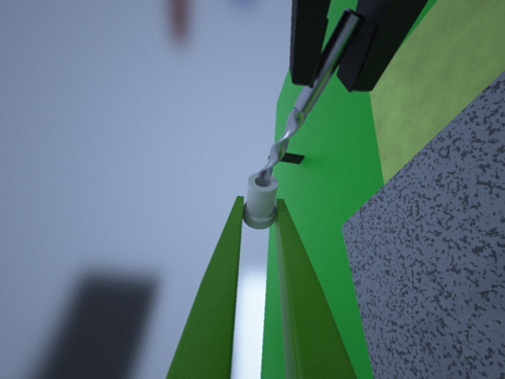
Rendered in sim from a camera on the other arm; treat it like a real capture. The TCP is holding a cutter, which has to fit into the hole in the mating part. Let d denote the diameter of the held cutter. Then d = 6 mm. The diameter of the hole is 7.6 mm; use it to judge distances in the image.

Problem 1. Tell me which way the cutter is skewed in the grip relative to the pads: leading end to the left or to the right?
left

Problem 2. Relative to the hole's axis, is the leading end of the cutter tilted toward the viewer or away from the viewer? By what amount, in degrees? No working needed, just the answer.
away, 5°

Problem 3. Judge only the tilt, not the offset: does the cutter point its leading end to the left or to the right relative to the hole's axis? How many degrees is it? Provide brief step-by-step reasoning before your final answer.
Leading end at (263, 176)
50 mm back along its center line: (328, 62)
If it were straight, that would be at (279, 45)
The difference has a component of 49.4 px to the right
At about 3.42 px/mm, that's 49.4 / 3.42 = 14.4 mm
Its back end leans asin(14.4 / 50) = 17° that way, so its leading end points to the left
=> left, 17°

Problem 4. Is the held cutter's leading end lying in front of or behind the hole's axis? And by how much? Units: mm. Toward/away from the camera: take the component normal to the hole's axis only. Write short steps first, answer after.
Leading end at (263, 176), hole at (263, 181)
Gap along the axis ≈ 1.7 mm
Pushed straight in, it lands at (262, 179)
Its miss has a component of 1.9 px away from the viewer
Scale that way ≈ 1.4 px/mm
Offset = 1.9 / 1.4 = 1.4 mm
=> behind, 1.4 mm
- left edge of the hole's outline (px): (254, 180)
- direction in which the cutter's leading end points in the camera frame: [-0.35, 0.63, 0.69]
